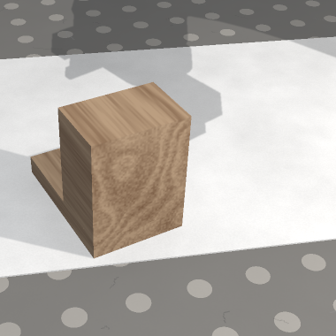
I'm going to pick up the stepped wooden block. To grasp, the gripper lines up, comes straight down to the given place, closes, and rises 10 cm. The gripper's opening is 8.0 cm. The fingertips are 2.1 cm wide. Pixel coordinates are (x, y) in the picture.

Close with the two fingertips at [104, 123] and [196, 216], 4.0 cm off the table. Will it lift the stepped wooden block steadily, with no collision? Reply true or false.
true
